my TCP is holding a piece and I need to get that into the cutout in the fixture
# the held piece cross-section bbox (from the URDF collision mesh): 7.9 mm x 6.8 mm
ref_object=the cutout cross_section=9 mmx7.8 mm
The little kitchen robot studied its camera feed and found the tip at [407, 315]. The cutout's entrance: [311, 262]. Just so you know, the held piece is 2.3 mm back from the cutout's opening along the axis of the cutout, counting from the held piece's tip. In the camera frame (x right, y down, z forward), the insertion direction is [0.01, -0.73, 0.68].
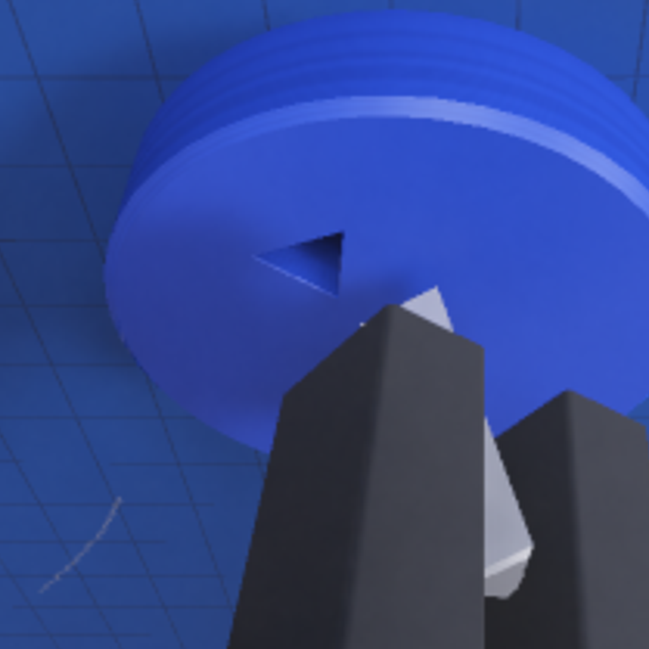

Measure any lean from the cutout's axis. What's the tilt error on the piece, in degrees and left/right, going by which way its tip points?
17° left
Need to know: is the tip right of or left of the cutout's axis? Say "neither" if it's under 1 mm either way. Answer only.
right
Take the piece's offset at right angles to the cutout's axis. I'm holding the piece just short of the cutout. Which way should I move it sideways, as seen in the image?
Left.
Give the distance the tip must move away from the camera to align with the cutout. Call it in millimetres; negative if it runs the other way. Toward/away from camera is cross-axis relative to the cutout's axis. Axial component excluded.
-3.5
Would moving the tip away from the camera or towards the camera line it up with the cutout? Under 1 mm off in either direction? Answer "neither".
towards
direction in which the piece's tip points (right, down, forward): [-0.29, -0.70, 0.65]
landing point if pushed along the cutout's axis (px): [408, 296]
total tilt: 17°
